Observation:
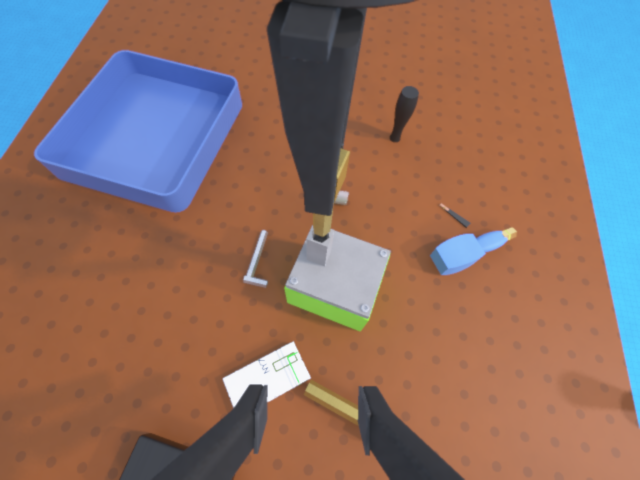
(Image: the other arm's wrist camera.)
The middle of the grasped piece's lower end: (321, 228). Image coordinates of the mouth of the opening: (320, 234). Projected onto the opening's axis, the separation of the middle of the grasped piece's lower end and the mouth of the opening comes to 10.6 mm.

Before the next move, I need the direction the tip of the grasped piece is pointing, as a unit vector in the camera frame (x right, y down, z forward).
[-0.03, 0.42, 0.91]
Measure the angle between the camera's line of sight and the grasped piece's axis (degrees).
27
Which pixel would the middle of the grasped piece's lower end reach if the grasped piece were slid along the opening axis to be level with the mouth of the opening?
(320, 234)
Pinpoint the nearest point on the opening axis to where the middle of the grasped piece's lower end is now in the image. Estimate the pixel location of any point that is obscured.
(321, 228)
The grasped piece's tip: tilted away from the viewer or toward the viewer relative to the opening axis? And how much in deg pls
0°
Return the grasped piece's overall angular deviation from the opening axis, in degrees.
0
